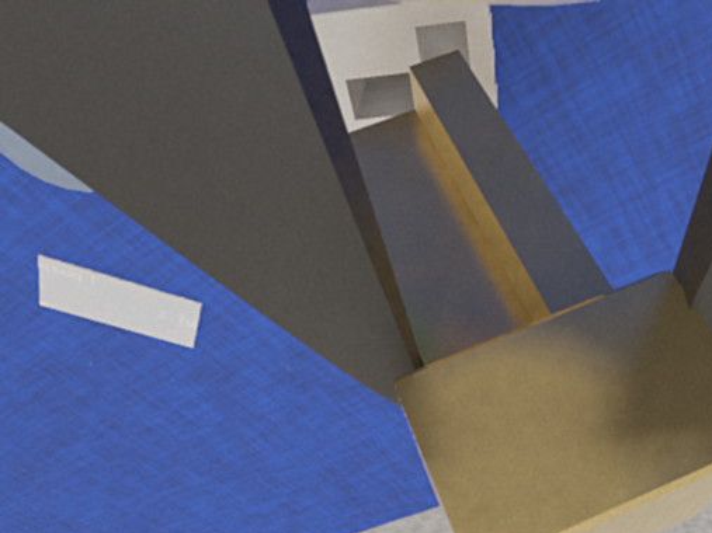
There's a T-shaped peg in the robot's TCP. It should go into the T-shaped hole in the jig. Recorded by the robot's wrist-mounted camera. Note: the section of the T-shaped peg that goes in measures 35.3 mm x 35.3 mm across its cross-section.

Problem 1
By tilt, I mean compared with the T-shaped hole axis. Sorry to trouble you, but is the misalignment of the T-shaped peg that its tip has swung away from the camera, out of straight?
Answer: No
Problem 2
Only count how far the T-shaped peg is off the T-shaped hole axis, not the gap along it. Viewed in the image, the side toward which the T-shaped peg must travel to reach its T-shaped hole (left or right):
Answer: Right
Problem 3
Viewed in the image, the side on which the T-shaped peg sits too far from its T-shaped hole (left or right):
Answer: Left
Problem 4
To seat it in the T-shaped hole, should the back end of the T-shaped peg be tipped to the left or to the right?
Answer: left
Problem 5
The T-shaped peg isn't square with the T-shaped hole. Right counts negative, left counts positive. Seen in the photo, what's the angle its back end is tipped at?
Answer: -27°
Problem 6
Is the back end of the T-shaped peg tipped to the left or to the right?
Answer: right
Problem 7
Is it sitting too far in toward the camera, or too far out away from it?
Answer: Too far in toward the camera
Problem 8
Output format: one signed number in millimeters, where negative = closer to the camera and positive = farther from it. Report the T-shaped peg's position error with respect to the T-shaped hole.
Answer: -6.9
